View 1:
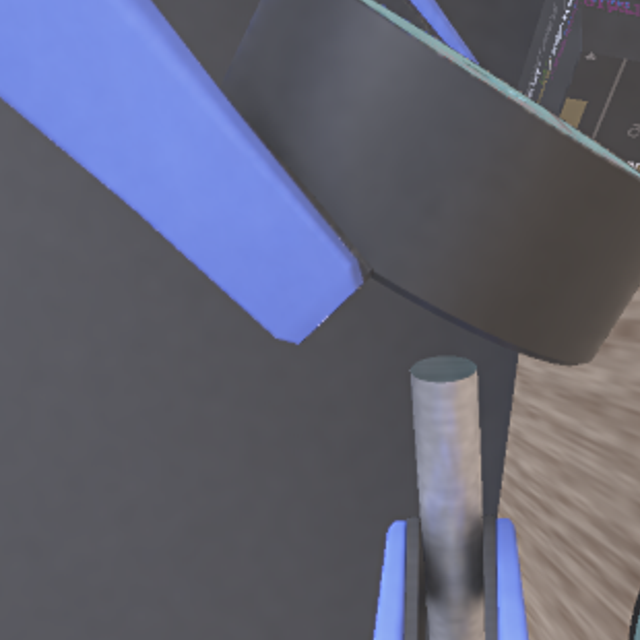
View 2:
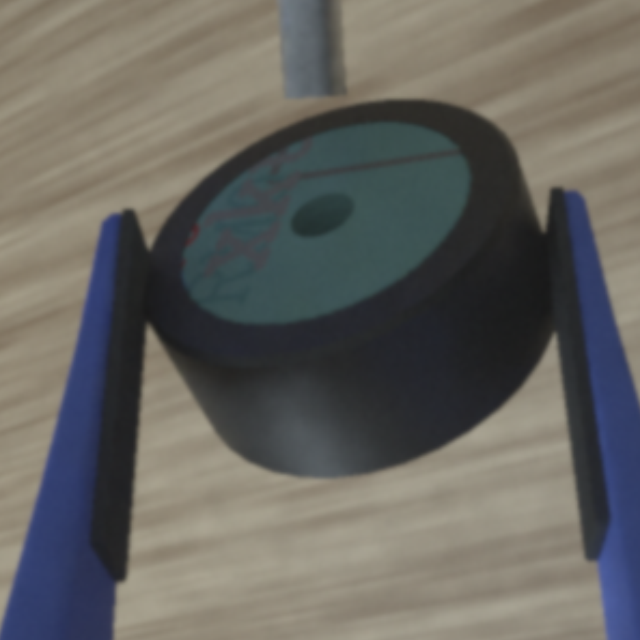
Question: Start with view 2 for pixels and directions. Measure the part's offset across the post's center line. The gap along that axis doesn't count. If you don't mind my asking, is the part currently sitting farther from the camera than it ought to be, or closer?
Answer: closer

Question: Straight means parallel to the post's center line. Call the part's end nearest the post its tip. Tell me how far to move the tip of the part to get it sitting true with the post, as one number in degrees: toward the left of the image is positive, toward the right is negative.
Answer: -18°

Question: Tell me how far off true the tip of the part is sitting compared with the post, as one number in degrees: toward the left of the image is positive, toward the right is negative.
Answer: 18°

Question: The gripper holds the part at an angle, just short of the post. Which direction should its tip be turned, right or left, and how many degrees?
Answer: Right, 18 degrees

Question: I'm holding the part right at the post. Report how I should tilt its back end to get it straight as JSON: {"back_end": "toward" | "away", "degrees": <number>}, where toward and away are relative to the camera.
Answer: {"back_end": "toward", "degrees": 29}
